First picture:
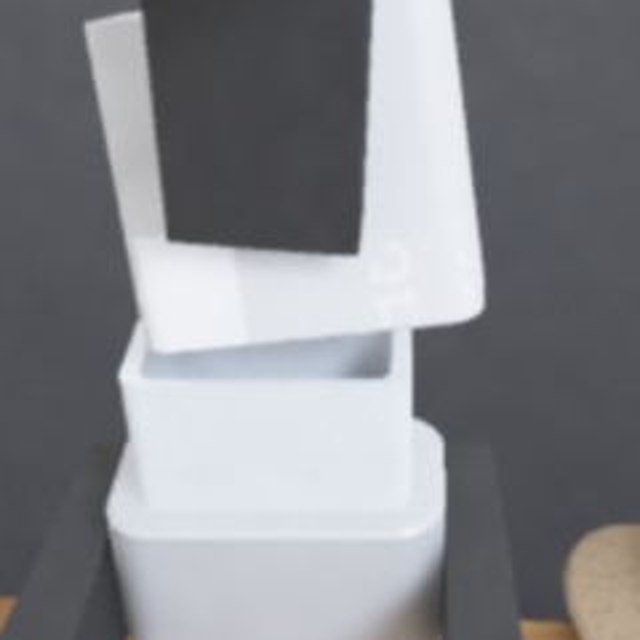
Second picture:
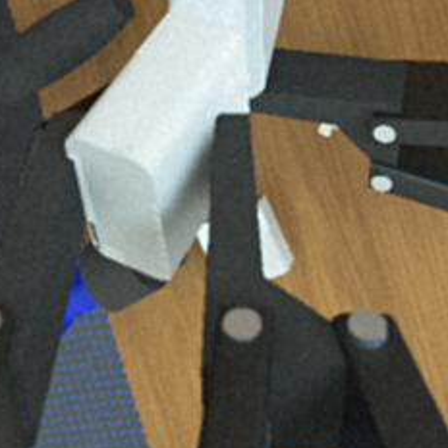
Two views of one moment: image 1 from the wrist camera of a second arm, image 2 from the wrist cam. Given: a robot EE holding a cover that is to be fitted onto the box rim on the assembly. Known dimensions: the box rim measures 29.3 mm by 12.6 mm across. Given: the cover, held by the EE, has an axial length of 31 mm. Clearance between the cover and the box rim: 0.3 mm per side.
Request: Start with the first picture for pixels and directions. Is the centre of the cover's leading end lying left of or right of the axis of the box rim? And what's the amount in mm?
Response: right, 5.3 mm
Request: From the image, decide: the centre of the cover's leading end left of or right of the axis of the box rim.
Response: right
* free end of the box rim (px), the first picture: [269, 347]
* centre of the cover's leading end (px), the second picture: [210, 83]
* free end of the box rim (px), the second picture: [199, 82]
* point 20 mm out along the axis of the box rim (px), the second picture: [176, 154]
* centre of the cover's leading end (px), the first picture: [319, 313]
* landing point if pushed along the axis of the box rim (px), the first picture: [322, 369]
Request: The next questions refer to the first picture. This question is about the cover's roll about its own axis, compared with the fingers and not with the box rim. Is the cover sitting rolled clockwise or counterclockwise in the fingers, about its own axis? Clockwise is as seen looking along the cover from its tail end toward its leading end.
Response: counterclockwise
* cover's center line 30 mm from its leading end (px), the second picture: [123, 208]
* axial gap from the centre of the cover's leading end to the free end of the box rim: 6.9 mm
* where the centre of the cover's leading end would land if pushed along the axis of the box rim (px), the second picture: [217, 60]
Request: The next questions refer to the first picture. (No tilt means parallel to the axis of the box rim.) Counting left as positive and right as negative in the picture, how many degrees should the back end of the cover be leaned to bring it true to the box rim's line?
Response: -5°
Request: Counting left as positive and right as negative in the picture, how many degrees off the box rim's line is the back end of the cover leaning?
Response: 5°
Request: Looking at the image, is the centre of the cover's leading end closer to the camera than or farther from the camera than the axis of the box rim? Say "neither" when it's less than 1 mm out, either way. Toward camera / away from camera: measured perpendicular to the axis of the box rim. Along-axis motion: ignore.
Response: closer
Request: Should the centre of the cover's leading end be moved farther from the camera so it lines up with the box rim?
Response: yes
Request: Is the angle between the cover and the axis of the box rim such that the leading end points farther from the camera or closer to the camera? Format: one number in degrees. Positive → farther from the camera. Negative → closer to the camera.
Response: -18
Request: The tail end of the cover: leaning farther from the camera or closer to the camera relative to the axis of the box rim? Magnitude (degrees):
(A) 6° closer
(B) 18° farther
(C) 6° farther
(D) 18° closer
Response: B
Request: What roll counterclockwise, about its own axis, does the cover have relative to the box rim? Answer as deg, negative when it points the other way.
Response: -2
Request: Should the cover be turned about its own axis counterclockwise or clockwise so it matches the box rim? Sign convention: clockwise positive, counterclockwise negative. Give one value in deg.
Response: -2
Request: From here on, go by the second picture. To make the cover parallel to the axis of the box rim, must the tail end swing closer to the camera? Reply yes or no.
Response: yes
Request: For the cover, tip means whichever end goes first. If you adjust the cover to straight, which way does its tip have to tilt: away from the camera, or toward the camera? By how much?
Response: Away from the camera, 12 degrees
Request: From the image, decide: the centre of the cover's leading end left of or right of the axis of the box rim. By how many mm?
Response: right, 1.9 mm
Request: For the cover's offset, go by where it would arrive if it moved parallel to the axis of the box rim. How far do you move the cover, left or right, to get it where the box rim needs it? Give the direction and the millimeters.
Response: 1.9 mm left
